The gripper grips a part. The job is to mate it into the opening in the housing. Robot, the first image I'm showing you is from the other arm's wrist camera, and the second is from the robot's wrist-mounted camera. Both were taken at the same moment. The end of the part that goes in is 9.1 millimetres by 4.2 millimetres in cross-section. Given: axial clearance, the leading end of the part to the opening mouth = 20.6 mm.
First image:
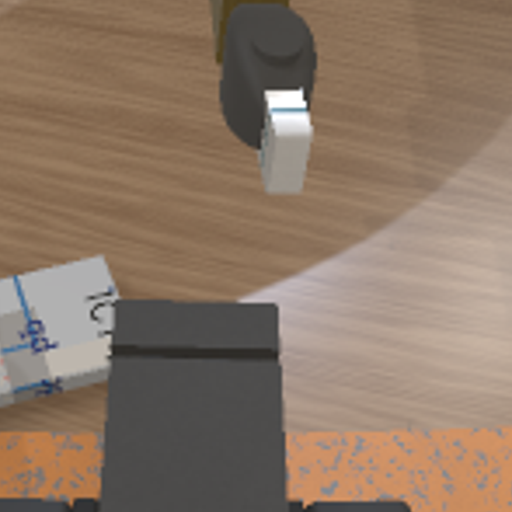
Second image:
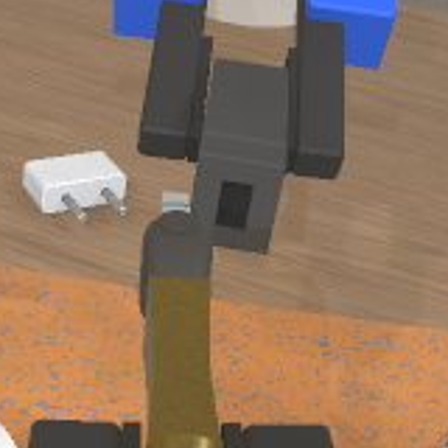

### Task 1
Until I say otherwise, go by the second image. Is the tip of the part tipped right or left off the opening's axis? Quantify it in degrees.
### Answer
7° left
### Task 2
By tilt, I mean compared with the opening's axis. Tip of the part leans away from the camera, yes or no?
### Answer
Yes
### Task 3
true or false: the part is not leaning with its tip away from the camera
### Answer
false
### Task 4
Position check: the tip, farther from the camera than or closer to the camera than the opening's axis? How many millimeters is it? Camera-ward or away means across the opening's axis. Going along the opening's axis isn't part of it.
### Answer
11.4 mm closer
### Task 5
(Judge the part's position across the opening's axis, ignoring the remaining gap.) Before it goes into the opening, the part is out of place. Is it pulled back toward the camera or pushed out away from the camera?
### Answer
Pulled back
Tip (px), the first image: (289, 165)
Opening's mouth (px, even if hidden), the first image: (192, 367)
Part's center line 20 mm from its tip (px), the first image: (261, 54)
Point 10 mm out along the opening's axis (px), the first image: (193, 300)
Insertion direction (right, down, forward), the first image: [-0.05, 0.62, -0.78]
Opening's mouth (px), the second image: (233, 206)
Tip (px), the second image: (173, 214)
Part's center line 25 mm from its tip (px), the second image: (176, 309)
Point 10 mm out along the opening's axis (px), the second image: (230, 238)
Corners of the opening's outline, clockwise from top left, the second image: (223, 181), (252, 186), (243, 230), (215, 225)
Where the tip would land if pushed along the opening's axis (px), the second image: (186, 148)
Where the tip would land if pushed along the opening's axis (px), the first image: (300, 296)
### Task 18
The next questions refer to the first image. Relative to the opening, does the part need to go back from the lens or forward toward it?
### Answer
Back from the lens, 10.3 mm.
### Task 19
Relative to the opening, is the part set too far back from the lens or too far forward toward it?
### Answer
Too far forward toward the lens, 10.3 mm.
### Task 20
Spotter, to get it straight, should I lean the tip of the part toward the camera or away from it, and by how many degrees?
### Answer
Toward the camera, 5°
